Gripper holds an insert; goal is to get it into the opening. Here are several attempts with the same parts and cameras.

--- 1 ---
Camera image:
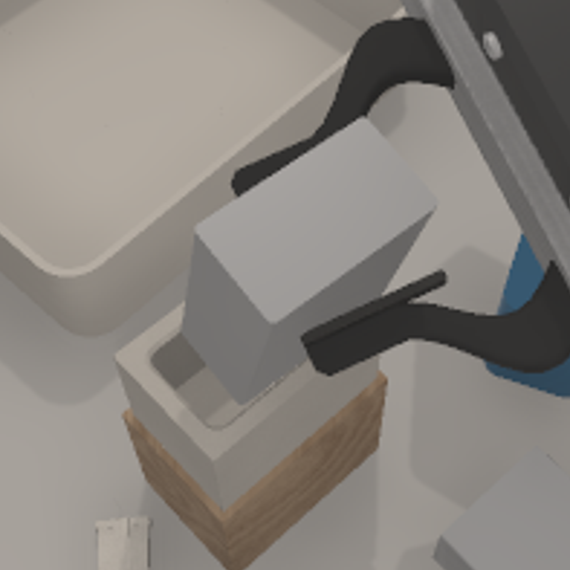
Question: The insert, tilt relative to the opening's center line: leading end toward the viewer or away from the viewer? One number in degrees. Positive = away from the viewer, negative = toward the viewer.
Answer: 11

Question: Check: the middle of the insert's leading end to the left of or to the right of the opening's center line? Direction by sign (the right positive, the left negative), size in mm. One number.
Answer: 7

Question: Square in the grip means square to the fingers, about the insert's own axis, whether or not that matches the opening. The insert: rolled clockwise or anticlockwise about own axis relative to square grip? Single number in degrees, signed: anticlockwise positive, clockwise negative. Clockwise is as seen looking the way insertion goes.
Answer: 15

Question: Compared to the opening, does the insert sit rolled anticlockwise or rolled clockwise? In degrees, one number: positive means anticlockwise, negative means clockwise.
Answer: -3

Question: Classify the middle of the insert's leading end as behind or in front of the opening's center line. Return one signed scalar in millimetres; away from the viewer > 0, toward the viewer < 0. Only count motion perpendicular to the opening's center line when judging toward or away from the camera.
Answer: -3

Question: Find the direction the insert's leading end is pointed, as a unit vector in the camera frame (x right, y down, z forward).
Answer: [-0.20, 0.36, 0.91]

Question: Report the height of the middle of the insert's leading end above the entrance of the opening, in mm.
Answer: 13 mm

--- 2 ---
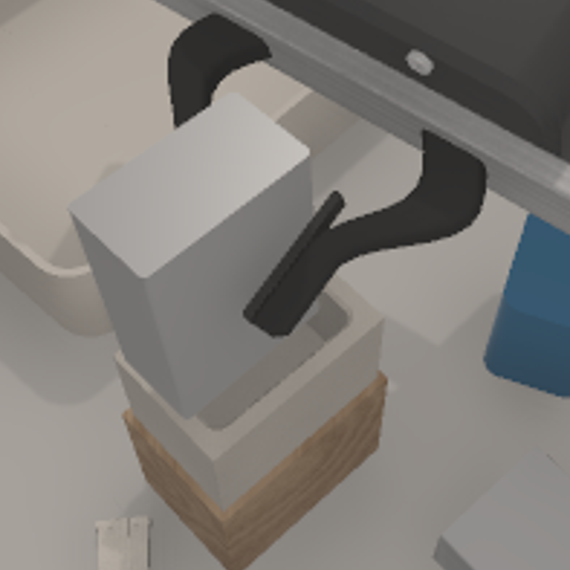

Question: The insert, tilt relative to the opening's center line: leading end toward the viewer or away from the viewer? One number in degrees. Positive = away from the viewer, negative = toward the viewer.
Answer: -2

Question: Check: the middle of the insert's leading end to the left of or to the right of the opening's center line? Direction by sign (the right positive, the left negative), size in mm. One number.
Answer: -6

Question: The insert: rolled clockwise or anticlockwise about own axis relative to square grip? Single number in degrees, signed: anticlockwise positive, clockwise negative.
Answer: -8

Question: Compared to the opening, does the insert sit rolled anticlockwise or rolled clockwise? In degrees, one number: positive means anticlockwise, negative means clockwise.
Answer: 1

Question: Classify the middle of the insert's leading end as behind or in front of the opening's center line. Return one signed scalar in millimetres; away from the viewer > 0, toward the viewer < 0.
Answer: -5

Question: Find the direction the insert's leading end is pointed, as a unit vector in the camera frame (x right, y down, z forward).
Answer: [0.00, 0.55, 0.83]

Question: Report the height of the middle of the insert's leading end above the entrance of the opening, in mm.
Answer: 12 mm

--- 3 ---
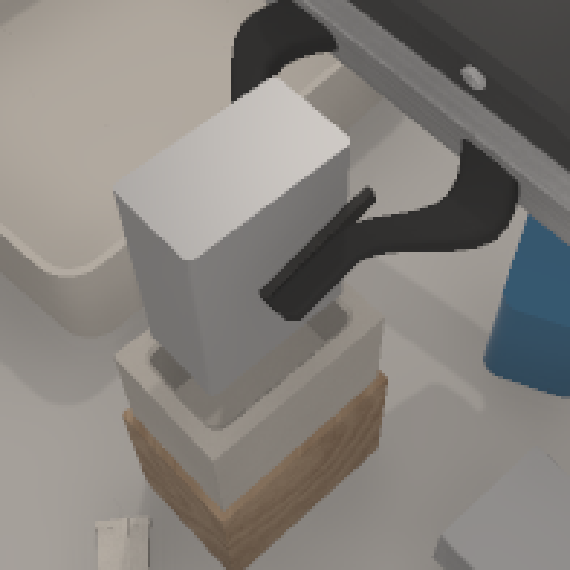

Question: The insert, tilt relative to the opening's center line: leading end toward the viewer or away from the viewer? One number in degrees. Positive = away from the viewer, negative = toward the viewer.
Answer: 0

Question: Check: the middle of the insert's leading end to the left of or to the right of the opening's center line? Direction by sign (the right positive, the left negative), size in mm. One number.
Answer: 0

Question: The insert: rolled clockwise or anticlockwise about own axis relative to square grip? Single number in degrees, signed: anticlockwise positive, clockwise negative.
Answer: 0

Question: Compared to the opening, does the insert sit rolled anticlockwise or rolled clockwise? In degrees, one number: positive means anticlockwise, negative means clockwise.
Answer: 0

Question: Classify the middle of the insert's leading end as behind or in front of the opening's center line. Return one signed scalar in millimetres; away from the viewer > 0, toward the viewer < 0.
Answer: 0

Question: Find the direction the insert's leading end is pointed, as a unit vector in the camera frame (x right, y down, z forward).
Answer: [-0.04, 0.52, 0.85]

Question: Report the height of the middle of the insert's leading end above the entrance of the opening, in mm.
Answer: 11 mm

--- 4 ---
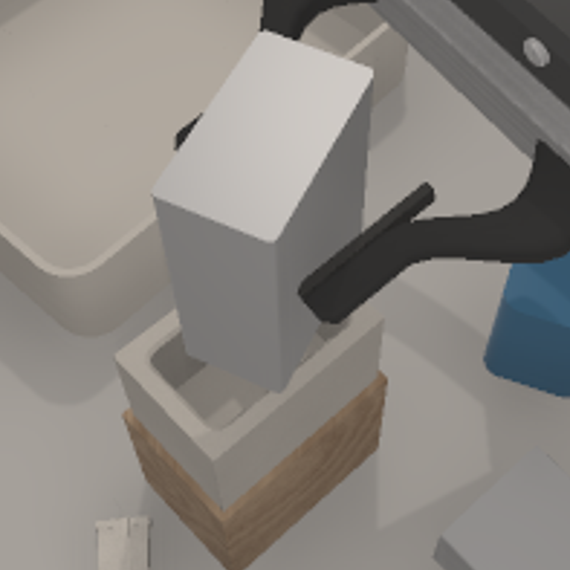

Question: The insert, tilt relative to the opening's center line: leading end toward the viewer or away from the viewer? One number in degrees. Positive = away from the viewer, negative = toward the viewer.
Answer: 0

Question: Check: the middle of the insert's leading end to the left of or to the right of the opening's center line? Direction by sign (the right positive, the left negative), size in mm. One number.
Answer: 6

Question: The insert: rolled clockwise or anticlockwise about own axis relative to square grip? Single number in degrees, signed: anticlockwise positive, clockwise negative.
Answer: 28

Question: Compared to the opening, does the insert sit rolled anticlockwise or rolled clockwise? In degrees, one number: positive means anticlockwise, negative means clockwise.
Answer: 22

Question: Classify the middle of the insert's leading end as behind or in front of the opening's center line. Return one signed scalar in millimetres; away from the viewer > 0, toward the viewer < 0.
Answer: -7

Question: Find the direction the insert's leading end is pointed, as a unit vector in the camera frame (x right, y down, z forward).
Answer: [-0.04, 0.52, 0.85]

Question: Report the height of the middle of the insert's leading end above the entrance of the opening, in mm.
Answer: 29 mm

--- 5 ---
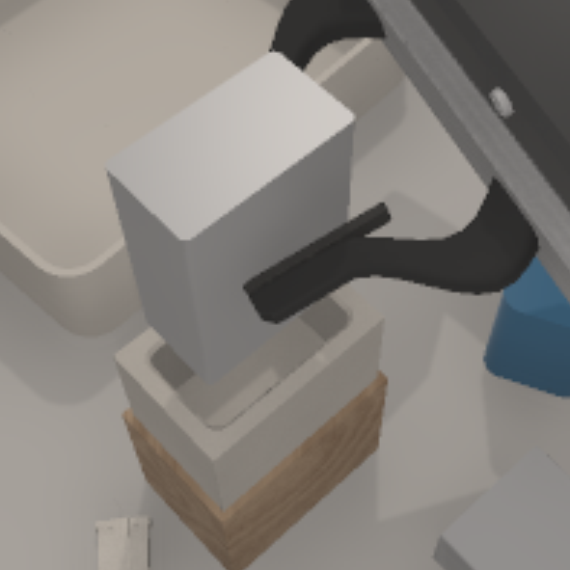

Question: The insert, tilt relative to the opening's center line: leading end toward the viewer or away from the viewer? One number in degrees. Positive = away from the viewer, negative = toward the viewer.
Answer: 0

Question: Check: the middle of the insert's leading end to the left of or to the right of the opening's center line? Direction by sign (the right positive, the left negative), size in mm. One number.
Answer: 0

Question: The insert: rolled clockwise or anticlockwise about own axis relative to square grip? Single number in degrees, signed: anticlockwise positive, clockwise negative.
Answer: 16

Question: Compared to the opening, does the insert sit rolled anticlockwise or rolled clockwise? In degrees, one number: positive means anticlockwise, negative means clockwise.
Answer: 0

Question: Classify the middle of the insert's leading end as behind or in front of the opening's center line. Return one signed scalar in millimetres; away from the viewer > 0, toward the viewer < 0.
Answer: -2

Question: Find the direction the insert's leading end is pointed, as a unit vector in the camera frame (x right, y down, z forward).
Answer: [-0.04, 0.52, 0.85]

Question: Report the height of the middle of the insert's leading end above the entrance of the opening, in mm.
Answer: 20 mm

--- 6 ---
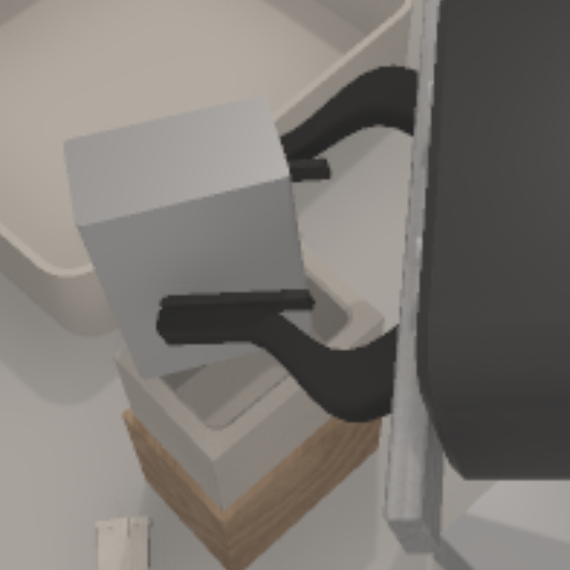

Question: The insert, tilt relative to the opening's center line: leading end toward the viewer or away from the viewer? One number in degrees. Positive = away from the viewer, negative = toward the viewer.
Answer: -5

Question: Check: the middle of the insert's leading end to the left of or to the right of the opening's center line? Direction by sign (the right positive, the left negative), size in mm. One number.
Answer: -6

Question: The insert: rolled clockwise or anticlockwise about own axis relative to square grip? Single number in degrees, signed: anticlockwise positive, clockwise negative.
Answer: 21

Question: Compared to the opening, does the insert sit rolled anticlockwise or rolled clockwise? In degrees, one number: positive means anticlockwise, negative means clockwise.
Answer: -29

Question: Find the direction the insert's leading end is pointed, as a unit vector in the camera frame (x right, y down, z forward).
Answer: [0.05, 0.58, 0.81]

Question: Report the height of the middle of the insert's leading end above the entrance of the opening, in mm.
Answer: 8 mm

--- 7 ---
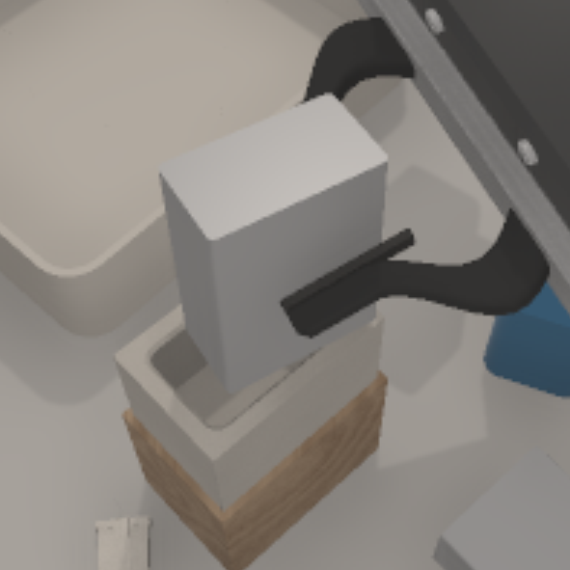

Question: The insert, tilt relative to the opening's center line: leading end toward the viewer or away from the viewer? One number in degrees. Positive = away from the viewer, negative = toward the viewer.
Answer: -6

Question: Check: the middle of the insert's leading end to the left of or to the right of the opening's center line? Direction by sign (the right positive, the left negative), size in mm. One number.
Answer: 7

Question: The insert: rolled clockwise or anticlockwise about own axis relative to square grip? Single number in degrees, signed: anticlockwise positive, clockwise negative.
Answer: 4

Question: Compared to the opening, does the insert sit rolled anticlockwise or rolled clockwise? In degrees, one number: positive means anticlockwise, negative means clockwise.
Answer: -11

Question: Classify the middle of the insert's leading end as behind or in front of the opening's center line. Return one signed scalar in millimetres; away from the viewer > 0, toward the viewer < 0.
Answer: 1

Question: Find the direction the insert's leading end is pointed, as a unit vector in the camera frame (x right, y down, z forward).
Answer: [-0.04, 0.60, 0.80]

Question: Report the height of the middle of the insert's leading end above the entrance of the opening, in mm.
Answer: 3 mm

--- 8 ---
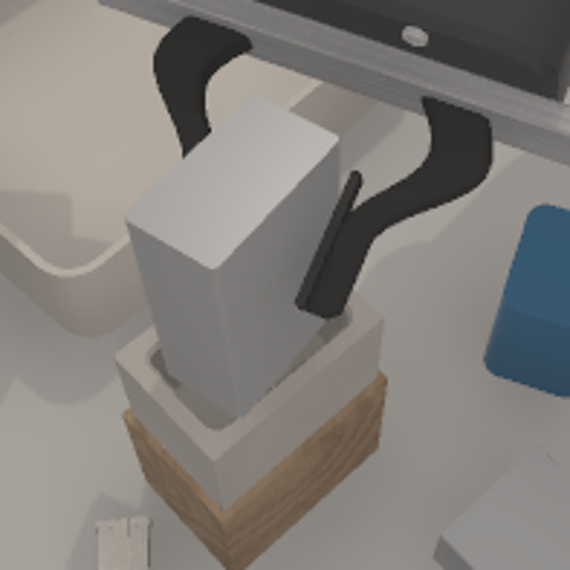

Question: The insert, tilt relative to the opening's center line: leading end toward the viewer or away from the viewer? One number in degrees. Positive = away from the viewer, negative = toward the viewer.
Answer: -5

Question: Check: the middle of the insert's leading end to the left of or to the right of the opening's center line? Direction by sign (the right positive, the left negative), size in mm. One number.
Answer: 1

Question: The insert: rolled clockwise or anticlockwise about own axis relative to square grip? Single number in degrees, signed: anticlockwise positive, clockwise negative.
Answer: -11

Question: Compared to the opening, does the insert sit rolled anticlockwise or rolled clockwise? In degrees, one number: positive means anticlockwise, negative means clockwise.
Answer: 11

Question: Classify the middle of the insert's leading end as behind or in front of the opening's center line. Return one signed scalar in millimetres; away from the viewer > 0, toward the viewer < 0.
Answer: -2

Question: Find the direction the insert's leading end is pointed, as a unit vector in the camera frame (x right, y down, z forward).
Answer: [0.00, 0.60, 0.80]

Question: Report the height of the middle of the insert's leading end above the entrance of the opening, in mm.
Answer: 4 mm
